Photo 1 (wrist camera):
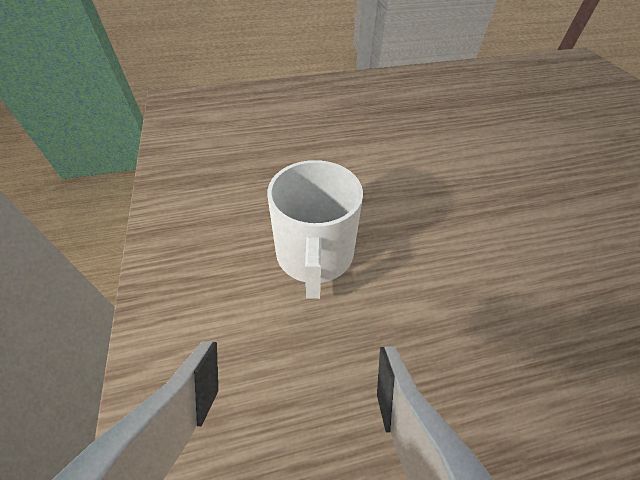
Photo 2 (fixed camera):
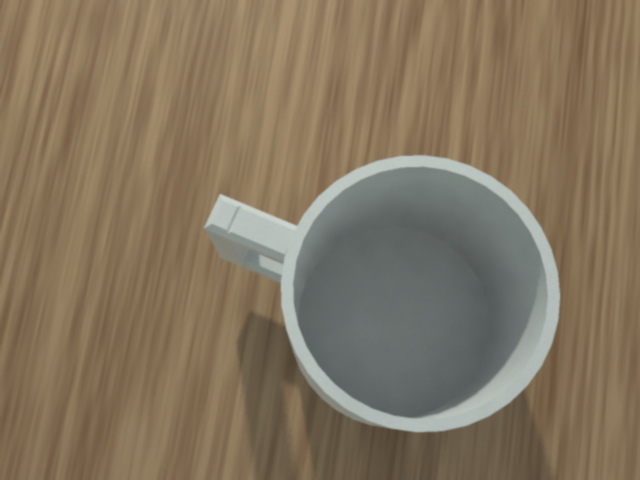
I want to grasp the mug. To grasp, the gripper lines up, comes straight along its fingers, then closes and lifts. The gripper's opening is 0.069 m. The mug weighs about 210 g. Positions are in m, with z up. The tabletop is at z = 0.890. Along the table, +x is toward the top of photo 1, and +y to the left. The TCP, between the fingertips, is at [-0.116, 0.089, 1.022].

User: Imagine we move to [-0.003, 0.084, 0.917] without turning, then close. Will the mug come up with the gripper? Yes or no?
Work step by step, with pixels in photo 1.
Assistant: Open fingertips: [274, 276] and [352, 278]
Their height above the table: 0.027 m
Way in: clear.
The fingers overlap it by 0.033 m from their tips.
Width at the pads: 0.011 m
Once gripped, the pads press on it head-on.
Weight: about 210 g
Center of mass: [314, 232]
The pads can hold that.
Answer: Yes

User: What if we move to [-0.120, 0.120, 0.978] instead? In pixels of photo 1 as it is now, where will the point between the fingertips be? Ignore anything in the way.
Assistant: [240, 405]

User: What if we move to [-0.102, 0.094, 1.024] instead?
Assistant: [287, 336]
